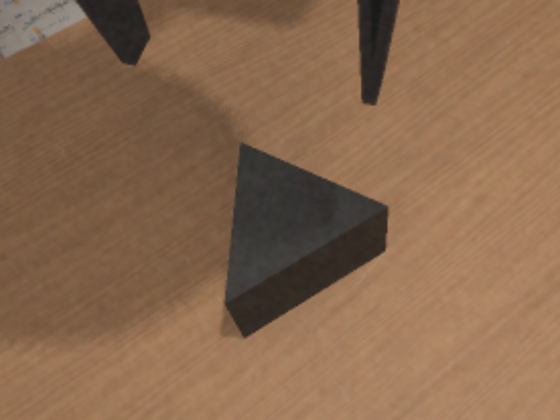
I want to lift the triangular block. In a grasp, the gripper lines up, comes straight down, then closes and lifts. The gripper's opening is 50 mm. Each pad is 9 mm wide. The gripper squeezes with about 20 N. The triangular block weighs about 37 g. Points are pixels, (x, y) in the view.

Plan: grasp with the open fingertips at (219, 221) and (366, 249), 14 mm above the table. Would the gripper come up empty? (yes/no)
yes
